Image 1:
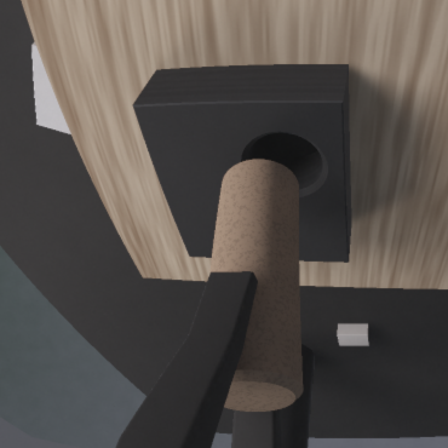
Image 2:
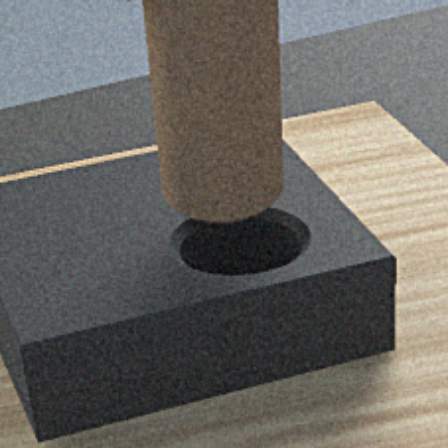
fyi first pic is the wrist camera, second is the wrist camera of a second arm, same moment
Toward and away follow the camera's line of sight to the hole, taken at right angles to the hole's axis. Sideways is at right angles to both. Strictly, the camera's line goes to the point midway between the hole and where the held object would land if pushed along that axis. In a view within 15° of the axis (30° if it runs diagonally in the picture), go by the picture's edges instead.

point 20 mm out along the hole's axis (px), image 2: (234, 150)
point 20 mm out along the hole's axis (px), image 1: (274, 209)
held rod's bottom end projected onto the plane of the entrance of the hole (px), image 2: (225, 225)
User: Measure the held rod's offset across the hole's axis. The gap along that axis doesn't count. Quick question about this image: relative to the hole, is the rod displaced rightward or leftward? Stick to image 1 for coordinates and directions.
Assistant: It's displaced leftward.
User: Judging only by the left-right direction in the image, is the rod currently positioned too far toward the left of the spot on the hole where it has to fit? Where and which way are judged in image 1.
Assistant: Yes
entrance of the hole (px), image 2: (240, 239)
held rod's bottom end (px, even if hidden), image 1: (260, 183)
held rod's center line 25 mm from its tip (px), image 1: (256, 243)
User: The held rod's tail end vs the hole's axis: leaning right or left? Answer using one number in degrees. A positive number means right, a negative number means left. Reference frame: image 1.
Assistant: 7
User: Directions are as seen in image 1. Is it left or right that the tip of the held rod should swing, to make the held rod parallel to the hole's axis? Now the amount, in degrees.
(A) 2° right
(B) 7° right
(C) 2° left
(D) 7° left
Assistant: B
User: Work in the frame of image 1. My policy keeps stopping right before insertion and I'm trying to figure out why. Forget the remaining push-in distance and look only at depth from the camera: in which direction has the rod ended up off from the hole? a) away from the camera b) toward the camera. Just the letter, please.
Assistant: a
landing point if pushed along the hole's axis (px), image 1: (265, 168)
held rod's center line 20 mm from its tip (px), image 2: (217, 108)
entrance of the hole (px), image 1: (284, 166)
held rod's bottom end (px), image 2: (223, 193)
